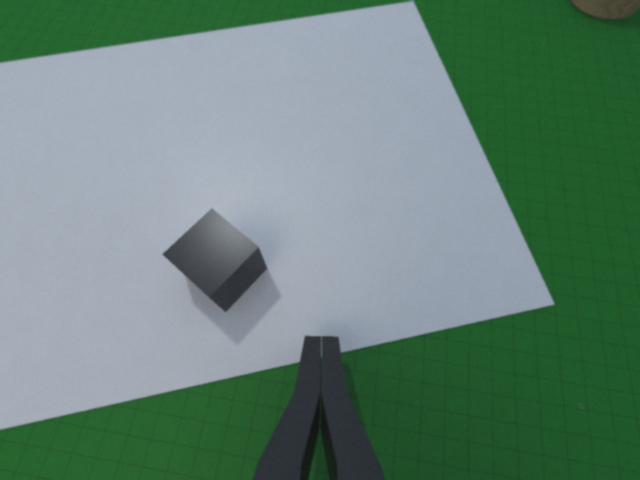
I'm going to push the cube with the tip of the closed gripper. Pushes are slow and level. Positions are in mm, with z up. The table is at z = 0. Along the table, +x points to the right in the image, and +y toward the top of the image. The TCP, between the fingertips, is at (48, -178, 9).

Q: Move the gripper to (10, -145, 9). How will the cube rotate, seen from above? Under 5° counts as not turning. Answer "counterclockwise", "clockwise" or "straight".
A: straight

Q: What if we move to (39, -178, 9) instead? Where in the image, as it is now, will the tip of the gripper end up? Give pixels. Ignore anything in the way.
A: (298, 352)
